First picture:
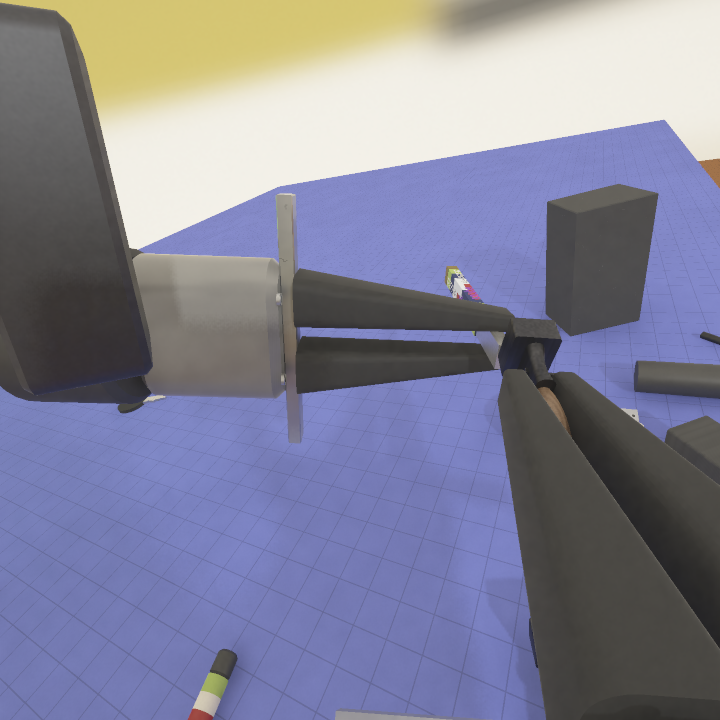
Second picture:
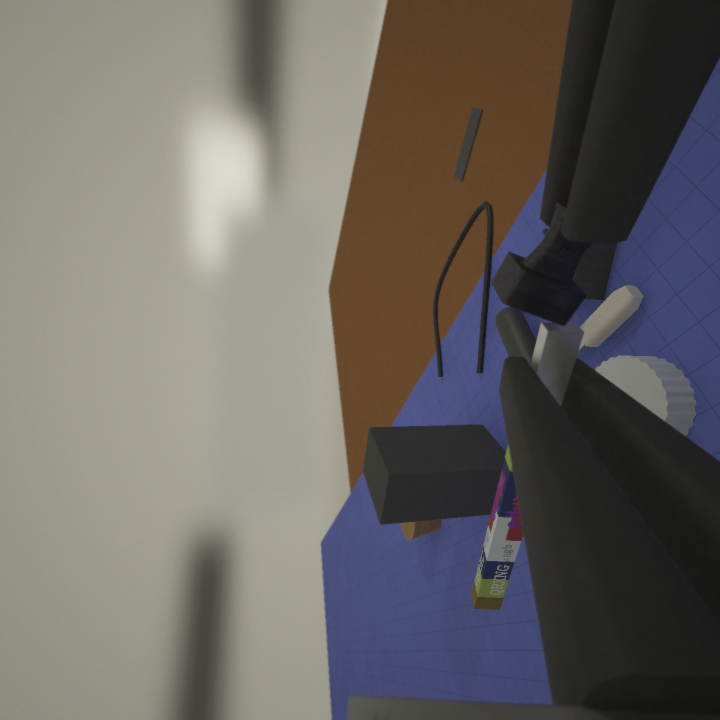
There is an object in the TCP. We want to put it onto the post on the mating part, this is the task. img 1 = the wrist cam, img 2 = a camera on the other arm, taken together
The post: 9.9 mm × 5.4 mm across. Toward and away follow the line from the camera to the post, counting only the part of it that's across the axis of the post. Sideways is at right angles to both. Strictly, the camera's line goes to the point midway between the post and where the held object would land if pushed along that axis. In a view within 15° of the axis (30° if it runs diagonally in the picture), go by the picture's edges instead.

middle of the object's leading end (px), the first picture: [524, 339]
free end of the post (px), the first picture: [503, 357]
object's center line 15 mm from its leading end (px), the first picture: [533, 369]
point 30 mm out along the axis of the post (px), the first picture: [529, 397]
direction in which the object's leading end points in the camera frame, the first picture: [0.09, -0.69, 0.71]
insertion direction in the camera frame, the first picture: [0.05, -0.41, 0.91]
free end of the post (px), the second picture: [562, 327]
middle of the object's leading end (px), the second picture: [526, 303]
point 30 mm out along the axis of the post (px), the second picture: [593, 215]
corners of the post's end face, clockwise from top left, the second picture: [541, 322], [576, 323], [584, 331], [547, 331]
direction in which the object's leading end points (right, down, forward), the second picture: [-0.34, 0.78, 0.52]
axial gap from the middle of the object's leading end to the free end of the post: 4.9 mm
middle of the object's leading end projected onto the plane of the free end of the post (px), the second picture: [522, 319]
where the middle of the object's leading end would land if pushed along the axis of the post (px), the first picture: [520, 334]
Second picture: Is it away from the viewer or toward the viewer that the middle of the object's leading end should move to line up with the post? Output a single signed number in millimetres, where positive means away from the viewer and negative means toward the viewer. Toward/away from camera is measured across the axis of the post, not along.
-0.2
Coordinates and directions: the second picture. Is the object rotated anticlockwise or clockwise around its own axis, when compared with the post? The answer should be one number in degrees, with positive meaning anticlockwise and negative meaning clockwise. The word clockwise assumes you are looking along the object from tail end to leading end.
0.0
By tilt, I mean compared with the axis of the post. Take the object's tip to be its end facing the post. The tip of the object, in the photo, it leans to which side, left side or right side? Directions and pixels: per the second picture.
left
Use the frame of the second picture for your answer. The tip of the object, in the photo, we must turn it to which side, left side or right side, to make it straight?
right
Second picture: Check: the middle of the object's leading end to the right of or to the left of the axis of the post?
left
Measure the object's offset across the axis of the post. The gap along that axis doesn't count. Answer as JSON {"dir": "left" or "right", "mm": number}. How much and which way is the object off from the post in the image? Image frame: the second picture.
{"dir": "left", "mm": 10.6}
